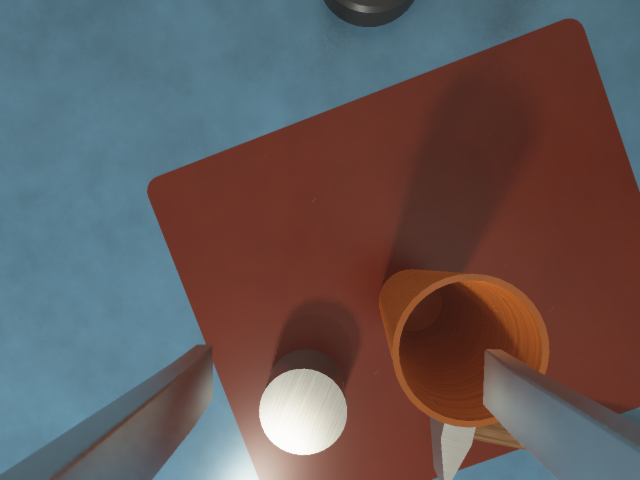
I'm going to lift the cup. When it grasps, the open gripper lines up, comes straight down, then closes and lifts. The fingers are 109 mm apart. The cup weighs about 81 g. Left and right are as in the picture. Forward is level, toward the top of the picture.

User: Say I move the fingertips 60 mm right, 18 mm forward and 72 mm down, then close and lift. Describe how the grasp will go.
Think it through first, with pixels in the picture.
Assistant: Open fingertips: [348, 291] and [522, 294]
Their height above the table: 76 mm
Way in: clear.
The fingers overlap it by 33 mm from their tips.
Width at the pads: 71 mm
Once gripped, the pads press on it about 20° from head-on.
Weight: about 81 g
Center of mass: [432, 319], 26 mm horizontally from the middle of where it's gripped
The pads can hold that.
Answer: It's held firmly, and lifts cleanly.
